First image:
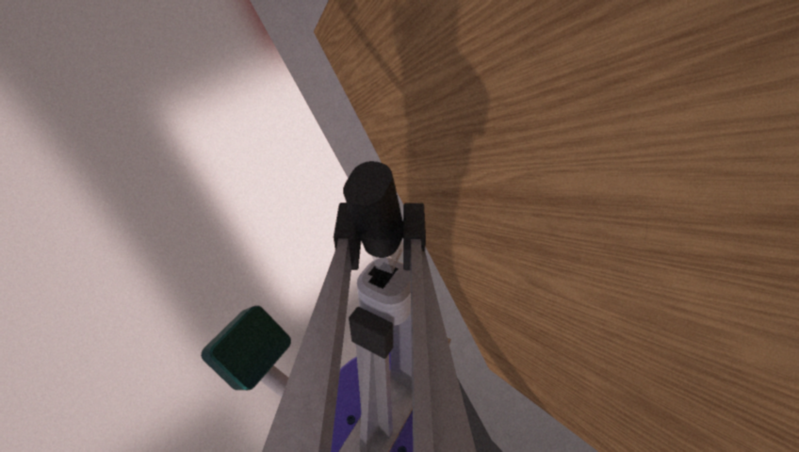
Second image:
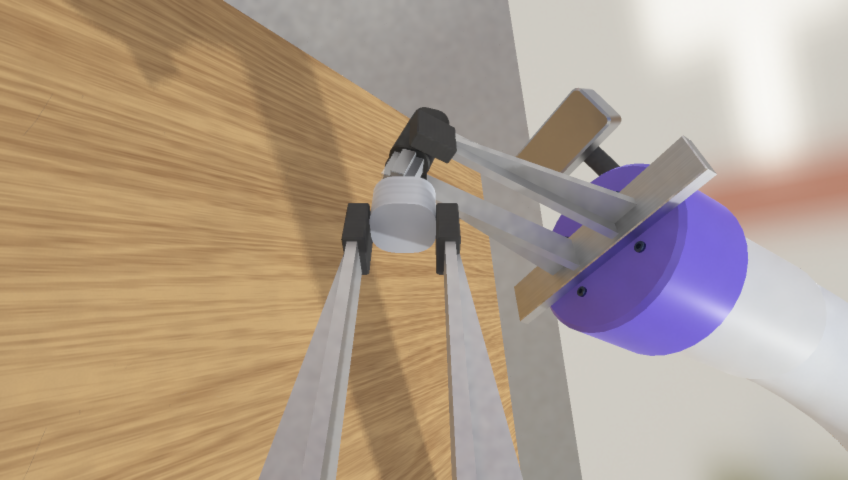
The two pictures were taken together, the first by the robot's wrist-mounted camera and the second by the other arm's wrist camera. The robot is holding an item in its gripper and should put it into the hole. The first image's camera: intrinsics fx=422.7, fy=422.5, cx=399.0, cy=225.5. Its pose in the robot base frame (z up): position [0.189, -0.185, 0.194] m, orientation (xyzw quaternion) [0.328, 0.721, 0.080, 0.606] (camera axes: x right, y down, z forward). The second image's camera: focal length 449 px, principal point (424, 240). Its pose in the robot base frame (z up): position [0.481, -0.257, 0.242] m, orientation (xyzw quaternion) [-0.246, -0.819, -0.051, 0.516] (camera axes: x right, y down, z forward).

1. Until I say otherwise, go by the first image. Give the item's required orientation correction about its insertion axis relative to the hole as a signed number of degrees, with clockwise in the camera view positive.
6°
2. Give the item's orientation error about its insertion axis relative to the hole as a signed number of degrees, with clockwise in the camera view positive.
-6°
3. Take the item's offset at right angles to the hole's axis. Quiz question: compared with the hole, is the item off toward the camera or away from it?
Away from it
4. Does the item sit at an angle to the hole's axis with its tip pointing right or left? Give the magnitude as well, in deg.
8° right
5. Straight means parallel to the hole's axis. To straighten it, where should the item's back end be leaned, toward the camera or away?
It should be leaned away from the camera.
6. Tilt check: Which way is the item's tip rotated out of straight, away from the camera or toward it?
The tip is rotated 14° away from the camera.
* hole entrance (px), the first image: (383, 275)
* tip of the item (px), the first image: (390, 258)
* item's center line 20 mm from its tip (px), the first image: (382, 230)
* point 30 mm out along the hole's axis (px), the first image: (381, 218)
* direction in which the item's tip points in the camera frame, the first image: [0.13, 0.54, 0.83]
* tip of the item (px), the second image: (396, 184)
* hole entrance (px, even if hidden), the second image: (405, 194)
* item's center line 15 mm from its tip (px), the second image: (408, 161)
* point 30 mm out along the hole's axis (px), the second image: (408, 146)
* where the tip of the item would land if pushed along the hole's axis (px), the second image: (395, 196)
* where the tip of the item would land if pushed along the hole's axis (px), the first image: (390, 270)
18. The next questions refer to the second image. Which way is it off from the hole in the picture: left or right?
Left
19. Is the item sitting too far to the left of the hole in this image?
Yes
